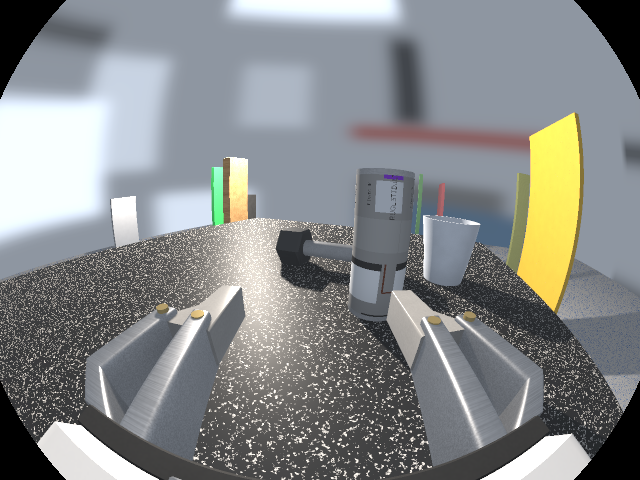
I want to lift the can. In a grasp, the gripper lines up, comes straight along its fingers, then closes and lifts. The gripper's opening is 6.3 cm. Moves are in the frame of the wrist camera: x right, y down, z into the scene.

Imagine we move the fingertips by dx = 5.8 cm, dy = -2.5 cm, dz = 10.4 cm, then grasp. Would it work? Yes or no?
Yes

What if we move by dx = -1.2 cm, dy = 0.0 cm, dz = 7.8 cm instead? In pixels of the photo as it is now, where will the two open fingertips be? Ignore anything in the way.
[262, 274] and [342, 277]

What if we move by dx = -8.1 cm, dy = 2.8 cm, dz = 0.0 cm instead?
[130, 331] and [215, 355]

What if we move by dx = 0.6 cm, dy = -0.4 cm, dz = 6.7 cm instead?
[282, 271] and [368, 273]

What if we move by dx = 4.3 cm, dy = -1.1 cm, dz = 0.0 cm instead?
[344, 279] and [469, 276]

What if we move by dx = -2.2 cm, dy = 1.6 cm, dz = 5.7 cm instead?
[243, 300] and [331, 305]

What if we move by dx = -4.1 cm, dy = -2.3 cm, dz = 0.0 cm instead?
[167, 248] and [293, 253]

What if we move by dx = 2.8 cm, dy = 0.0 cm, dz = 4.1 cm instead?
[312, 285] and [410, 284]

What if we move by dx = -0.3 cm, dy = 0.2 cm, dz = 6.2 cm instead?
[268, 281] and [357, 284]
